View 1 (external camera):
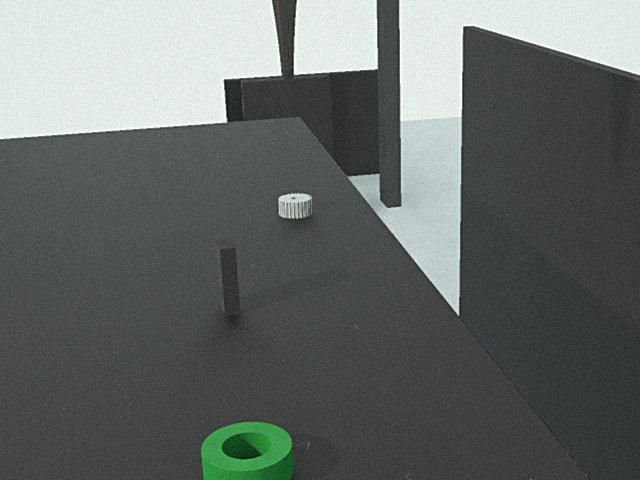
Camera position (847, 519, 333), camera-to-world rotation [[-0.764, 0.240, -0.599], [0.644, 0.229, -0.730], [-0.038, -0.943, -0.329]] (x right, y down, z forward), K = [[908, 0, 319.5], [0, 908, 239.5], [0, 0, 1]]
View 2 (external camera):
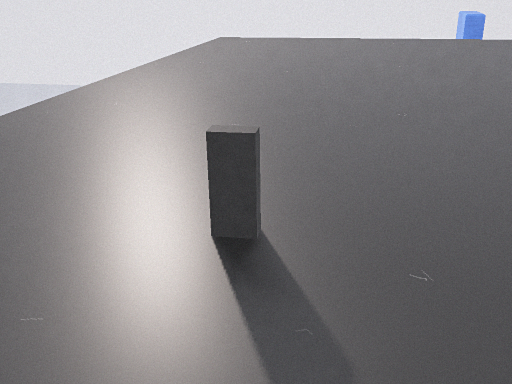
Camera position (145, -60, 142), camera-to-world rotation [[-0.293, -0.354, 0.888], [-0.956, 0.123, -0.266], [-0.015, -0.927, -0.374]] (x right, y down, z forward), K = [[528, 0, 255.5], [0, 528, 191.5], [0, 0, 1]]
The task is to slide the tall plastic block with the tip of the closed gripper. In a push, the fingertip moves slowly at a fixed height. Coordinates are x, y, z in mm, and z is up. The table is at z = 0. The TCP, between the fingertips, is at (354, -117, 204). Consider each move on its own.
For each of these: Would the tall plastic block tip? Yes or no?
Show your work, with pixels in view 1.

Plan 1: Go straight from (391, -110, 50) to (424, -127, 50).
Center of mass: (228, 276)
Path: (268, 255) to (228, 259)
The push is 50 mm up, and the edge of the base is 8 mm past the center of mass.
Tipping takes table friction over about 0.2, and most tables have more.
Answer: Yes

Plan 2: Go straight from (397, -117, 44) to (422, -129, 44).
Center of mass: (228, 276)
Path: (259, 261) to (229, 264)
The push is 44 mm up, and the edge of the base is 7 mm past the center of mass.
Tipping takes table friction over about 0.2, and most tables have more.
Answer: Yes
